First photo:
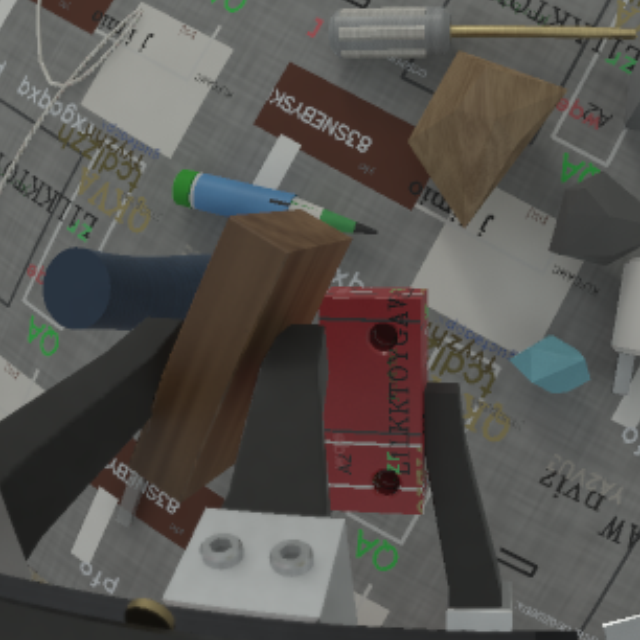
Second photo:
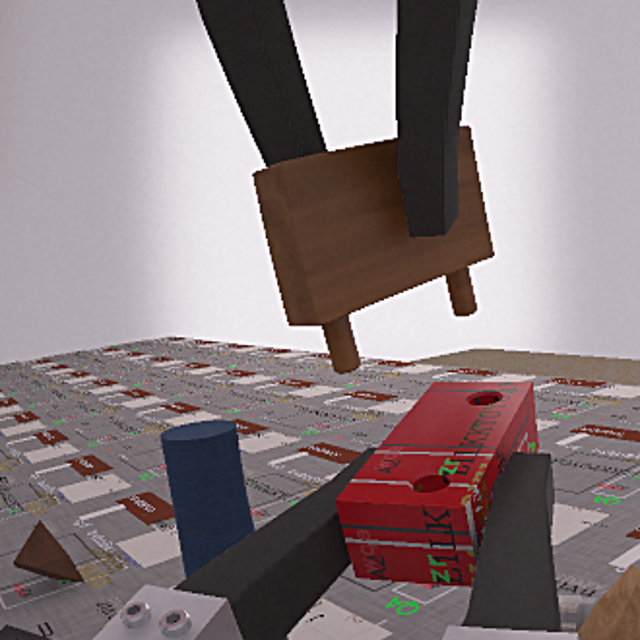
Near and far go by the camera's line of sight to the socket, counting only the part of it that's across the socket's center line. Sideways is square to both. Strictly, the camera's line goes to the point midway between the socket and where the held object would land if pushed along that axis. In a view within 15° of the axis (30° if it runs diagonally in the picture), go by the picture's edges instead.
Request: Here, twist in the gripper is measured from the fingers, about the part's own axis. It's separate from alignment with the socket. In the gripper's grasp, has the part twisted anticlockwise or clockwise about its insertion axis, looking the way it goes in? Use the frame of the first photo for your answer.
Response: Clockwise
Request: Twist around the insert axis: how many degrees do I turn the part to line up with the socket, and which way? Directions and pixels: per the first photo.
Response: 27°, counterclockwise
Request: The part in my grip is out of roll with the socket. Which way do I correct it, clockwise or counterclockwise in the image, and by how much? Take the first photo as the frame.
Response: Counterclockwise, by 27°.
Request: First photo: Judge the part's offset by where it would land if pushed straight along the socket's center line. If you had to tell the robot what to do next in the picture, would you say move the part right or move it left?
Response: I'd say move it right.
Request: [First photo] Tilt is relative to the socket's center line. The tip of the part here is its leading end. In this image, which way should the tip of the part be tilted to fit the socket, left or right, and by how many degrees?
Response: Left, 8 degrees
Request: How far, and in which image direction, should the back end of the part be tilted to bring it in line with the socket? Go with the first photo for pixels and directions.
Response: 8° to the right
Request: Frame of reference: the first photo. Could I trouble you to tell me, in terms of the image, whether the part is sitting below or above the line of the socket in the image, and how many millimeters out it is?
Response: Above, 23.4 mm
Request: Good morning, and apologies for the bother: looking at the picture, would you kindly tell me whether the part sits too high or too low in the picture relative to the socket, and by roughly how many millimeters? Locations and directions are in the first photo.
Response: Too high, by 23.4 mm
